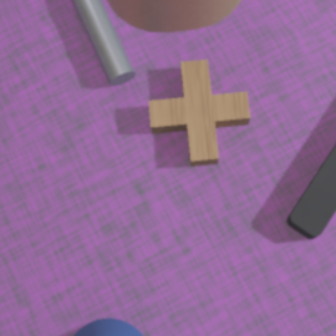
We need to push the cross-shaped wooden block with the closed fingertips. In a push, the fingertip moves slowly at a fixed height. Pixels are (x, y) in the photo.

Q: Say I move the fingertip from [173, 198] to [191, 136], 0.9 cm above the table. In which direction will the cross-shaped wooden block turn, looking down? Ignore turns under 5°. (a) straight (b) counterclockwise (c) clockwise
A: b
